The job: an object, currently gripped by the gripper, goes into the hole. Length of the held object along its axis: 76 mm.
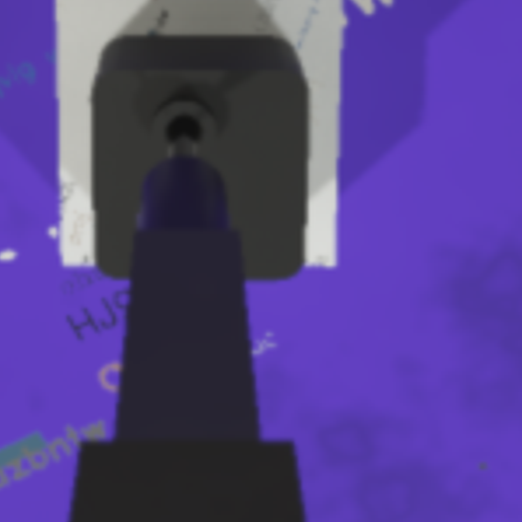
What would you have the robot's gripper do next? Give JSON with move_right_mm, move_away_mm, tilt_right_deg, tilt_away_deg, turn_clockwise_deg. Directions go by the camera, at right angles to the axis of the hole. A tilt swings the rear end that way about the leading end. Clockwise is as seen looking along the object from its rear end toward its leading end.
{"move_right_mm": 0.0, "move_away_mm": 0.0, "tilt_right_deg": 0, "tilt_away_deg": 0, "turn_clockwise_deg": 0}
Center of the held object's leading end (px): [183, 136]
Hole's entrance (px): [183, 131]
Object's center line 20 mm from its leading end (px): [183, 177]
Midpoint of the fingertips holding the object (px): [187, 306]
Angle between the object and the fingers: 0°
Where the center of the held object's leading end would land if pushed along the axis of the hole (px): [183, 131]
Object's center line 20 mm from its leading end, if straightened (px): [183, 177]
